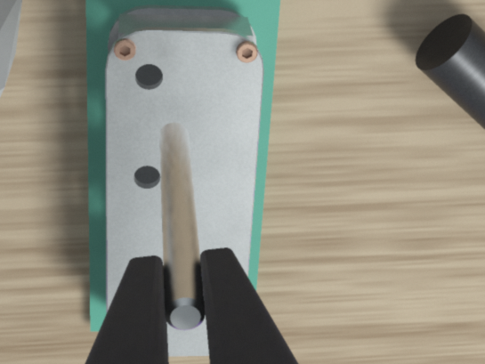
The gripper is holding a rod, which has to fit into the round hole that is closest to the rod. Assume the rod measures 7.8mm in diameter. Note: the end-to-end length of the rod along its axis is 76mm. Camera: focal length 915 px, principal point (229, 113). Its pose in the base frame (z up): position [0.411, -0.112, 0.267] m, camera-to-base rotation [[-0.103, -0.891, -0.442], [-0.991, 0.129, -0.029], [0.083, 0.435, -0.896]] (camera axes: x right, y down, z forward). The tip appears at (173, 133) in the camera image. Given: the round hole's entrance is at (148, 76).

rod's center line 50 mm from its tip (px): (180, 240)
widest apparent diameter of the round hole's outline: 28 px
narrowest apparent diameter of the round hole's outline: 25 px
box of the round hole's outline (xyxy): [135, 64, 162, 89]
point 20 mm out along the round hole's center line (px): (149, 106)
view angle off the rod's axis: 27°
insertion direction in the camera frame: [-0.08, -0.44, 0.90]
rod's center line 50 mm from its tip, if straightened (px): (180, 240)
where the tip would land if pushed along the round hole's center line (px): (171, 91)
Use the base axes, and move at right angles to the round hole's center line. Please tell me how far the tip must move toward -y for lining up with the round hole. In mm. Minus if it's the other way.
-5.7
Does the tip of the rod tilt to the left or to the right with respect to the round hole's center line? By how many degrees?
0°
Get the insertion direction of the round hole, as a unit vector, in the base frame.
[0.00, 0.00, -1.00]
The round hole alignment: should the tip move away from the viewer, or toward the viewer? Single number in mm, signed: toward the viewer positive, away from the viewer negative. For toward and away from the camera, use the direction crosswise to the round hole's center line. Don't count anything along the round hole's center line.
5.0
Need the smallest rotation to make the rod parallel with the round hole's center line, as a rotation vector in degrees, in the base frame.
[0, 0, 0]
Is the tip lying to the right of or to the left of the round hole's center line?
right
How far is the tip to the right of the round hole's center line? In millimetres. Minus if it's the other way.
6.2
